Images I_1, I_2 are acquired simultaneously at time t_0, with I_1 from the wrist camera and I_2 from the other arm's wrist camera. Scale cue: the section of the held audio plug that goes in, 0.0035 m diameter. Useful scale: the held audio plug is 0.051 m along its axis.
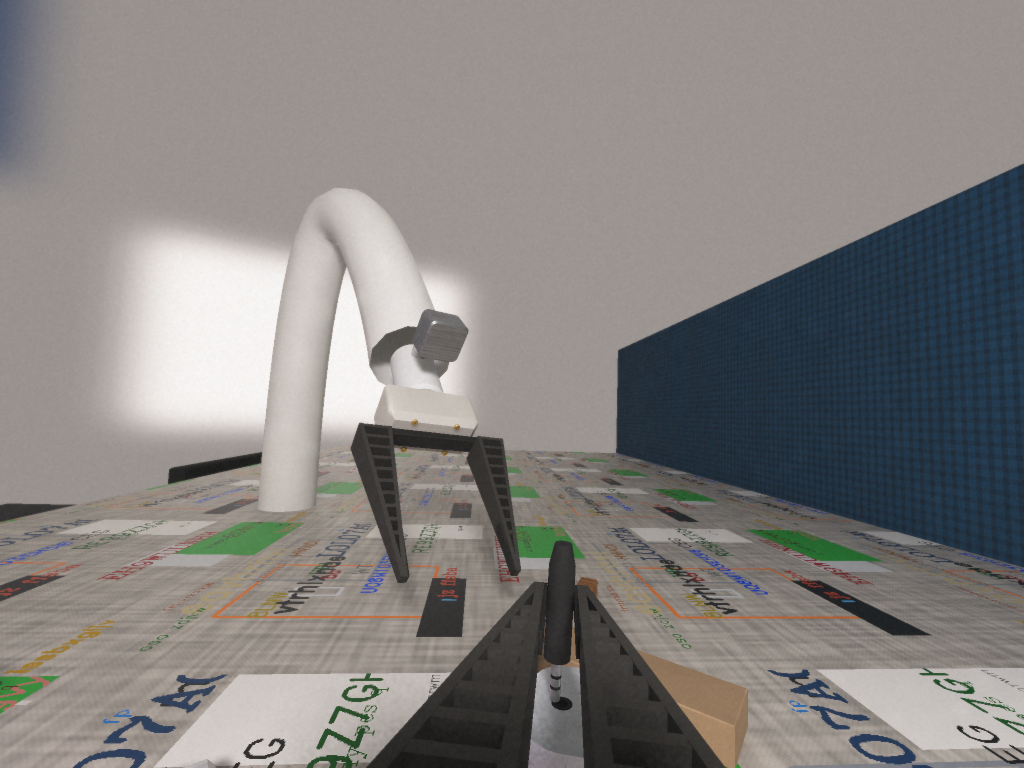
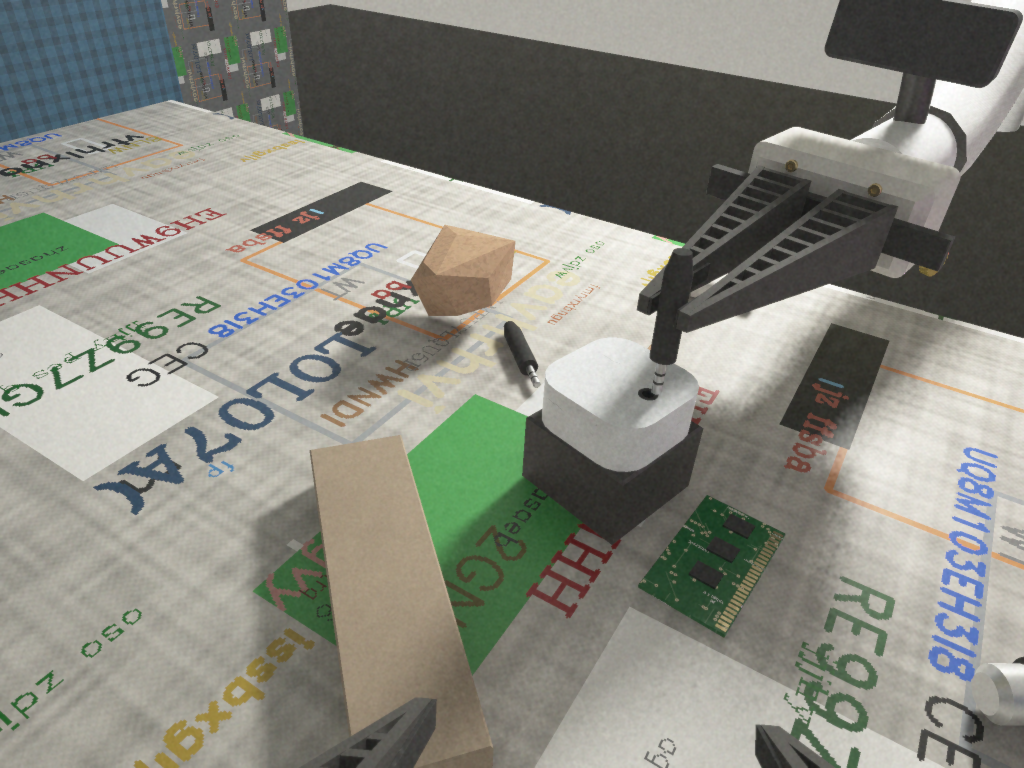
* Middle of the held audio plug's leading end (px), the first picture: x=554, y=700
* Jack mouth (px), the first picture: x=561, y=703
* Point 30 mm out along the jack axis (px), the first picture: x=564, y=609
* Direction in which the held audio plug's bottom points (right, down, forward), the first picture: [-0.06, 1.00, -0.03]
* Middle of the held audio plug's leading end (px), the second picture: x=656, y=393
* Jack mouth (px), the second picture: x=648, y=394
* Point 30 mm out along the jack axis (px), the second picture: x=662, y=318
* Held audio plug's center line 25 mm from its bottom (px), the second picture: x=668, y=328
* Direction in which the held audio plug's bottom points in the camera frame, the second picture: [-0.04, 0.83, 0.55]
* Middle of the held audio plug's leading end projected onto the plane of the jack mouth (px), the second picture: x=655, y=396
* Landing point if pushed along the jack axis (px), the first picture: x=554, y=704
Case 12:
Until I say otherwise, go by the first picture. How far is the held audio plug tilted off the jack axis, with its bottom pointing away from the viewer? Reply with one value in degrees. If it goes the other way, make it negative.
2.2
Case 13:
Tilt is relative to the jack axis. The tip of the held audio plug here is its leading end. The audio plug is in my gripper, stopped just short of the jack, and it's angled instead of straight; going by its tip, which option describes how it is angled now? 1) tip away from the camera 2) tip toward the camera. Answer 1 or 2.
1
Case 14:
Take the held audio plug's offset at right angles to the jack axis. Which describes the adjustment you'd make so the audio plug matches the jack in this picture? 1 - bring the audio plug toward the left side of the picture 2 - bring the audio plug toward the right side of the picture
2
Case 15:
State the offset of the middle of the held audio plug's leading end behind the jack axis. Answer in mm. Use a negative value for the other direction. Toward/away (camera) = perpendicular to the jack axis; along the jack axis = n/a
-0.9
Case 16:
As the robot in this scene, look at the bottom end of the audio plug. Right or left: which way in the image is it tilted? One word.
left
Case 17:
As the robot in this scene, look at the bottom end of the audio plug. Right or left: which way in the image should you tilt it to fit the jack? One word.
right
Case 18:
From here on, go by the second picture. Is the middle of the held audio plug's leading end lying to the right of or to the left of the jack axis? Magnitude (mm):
2.6 mm right
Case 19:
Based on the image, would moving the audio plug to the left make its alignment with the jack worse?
No
